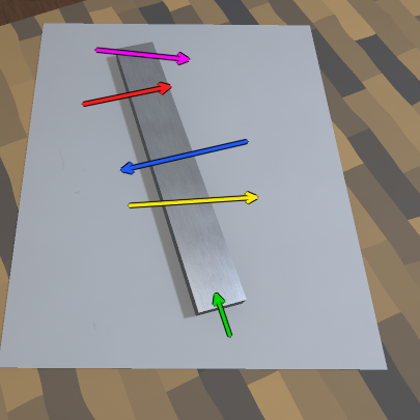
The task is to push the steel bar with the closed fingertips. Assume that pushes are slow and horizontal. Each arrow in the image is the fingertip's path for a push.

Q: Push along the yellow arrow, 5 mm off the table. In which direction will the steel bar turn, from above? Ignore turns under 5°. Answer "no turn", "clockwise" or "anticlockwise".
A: anticlockwise
